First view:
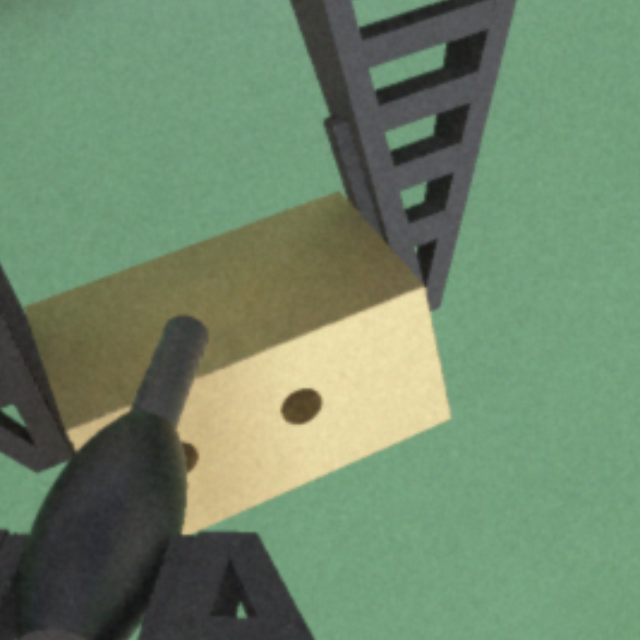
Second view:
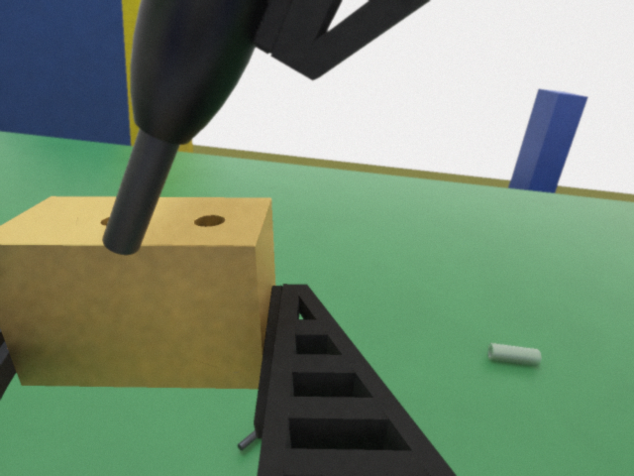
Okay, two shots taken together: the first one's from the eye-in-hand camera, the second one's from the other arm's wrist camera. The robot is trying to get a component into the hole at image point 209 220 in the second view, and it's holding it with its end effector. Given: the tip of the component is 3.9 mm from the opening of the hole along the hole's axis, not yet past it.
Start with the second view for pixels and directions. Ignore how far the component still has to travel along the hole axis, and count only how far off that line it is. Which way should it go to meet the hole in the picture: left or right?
Right
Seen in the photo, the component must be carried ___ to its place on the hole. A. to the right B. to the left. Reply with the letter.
A
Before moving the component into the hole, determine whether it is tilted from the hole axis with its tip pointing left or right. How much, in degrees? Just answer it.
25° left
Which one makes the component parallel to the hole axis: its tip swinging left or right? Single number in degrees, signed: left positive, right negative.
-25
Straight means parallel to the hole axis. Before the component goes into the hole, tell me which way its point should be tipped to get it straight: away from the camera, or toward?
Toward
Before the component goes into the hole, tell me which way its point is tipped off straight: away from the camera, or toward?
Away
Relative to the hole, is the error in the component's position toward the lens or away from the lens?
Toward the lens
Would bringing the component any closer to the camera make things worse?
Yes
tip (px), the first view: [187, 332]
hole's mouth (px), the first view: [175, 460]
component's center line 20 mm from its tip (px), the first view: [128, 481]
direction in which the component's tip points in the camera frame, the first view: [0.01, -0.65, 0.76]
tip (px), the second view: [120, 244]
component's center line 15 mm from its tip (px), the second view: [163, 127]
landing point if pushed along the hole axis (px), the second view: [127, 274]
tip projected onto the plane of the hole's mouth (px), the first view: [176, 311]
